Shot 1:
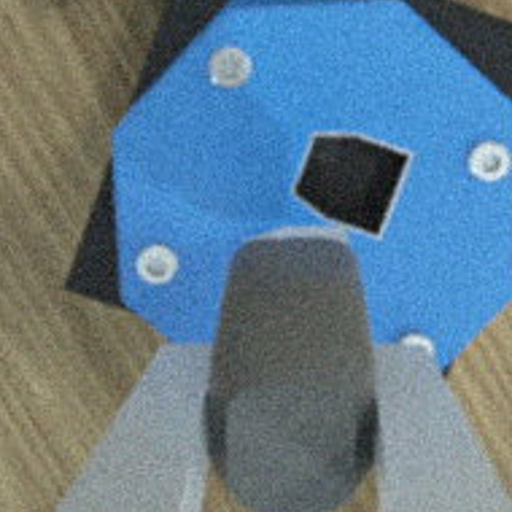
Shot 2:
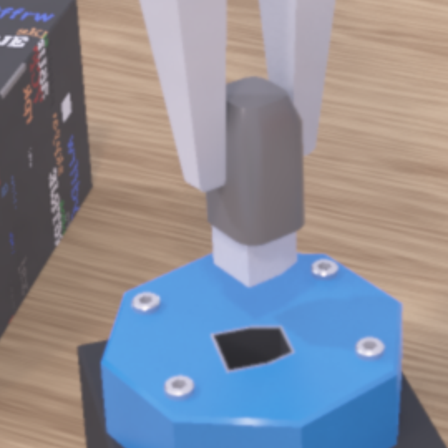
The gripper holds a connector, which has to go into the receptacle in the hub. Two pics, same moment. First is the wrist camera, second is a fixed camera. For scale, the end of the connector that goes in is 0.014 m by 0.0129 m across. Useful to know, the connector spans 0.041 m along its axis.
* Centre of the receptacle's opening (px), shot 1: [349, 179]
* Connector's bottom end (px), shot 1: [294, 271]
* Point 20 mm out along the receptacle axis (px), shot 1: [359, 224]
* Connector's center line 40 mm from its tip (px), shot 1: [291, 443]
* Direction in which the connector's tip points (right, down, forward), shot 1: [-0.01, -0.15, 0.99]
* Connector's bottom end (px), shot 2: [258, 265]
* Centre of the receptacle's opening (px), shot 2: [253, 346]
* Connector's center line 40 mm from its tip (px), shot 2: [251, 97]
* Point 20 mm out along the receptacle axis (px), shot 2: [250, 266]
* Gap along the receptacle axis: 12.3 mm
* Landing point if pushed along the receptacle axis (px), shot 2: [259, 312]
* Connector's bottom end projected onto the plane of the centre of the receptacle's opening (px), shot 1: [294, 240]
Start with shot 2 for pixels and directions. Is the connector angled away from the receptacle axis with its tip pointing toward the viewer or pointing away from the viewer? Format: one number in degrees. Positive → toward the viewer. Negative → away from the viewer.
2
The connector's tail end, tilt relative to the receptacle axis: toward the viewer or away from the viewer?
Away
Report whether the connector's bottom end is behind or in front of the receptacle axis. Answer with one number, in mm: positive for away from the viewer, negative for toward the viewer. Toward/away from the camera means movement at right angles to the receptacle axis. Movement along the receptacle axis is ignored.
12.3
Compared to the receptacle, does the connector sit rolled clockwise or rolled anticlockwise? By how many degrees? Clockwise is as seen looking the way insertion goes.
Anticlockwise, 20°
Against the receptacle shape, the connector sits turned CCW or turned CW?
CCW
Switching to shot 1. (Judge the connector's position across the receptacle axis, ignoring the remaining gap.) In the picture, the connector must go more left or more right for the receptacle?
More right
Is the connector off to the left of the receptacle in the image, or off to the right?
It's off to the left.
